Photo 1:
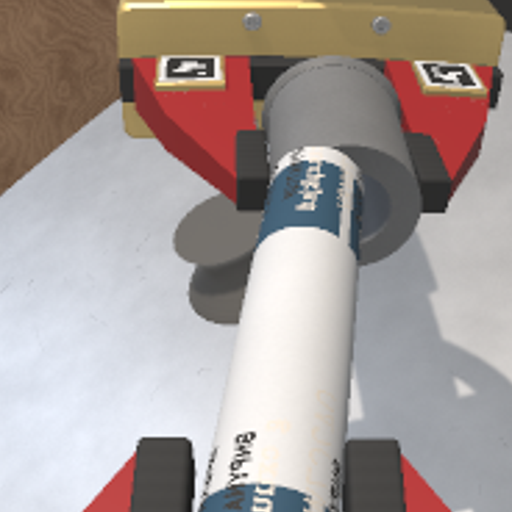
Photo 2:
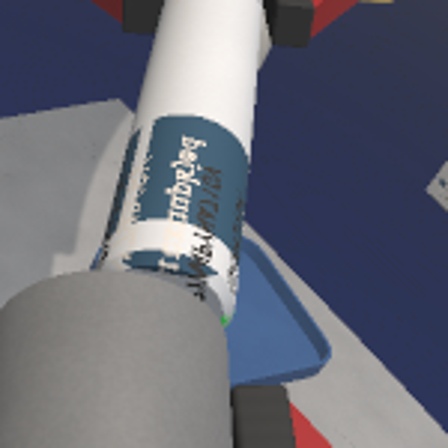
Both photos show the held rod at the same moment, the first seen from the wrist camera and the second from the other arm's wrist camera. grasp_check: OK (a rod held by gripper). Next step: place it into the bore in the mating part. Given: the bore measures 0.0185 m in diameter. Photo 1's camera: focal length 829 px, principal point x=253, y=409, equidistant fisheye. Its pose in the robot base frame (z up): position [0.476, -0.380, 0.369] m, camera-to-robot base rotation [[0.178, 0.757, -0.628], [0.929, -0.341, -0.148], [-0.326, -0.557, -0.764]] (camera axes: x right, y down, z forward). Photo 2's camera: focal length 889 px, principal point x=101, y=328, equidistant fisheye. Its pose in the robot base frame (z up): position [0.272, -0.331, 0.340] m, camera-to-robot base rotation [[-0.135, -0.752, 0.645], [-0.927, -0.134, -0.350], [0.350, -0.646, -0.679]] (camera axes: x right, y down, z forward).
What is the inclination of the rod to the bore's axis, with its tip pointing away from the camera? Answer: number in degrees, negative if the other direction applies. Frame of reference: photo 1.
+1
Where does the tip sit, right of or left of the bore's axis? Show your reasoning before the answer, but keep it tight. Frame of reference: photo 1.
Tip at x=317, y=182, bore at x=346, y=210
Gap along the axis ≈ 1.2 mm
Pushed straight in, it lands at x=317, y=179
Its miss has a component of 24.8 px left
Scale that way ≈ 4.97 px/mm
Offset = 24.8 / 4.97 = 5.0 mm
=> left
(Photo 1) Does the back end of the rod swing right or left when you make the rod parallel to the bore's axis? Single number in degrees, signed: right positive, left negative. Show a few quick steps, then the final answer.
Tip at x=317, y=182
50 mm back along its center line: x=292, y=358
If it were straight, that would be at x=337, y=360
The difference has a component of 44.1 px left
At about 6.58 px/mm, that's 44.1 / 6.58 = 6.7 mm
Its back end leans asin(6.7 / 50) = 8° that way, so its tip points right
=> +8
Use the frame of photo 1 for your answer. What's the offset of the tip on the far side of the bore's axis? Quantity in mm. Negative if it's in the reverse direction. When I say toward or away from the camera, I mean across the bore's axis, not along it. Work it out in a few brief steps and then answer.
Photo 1: tip at x=317, y=182, bore at x=346, y=210
Photo 2: tip at x=161, y=308, bore at x=108, y=350
Let g be the gap along the axis, d the offset away from photo 1's camera, and s the offset to the right in photo 1
s ≈ -5.0 mm
In photo 1 it looks -6.3 mm out along the axis: 0.57 g + 0.82 d + 0.02 s = -6.3
In photo 2 it looks 5.5 mm out along the axis: 0.79 g - 0.6 d + 0.1 s = 5.5
Solving: g = 1.2 mm, d = -8.4 mm
=> -8.4
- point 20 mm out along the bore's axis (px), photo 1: x=356, y=270
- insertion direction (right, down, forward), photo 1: [0.00, -0.75, 0.66]
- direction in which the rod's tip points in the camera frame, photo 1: [0.13, -0.74, 0.66]
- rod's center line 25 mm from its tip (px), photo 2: x=184, y=178
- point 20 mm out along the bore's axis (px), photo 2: x=113, y=241
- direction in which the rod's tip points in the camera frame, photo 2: [-0.18, 0.76, -0.62]
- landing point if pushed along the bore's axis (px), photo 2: x=161, y=316
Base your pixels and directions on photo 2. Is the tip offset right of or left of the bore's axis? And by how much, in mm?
6.6 mm right
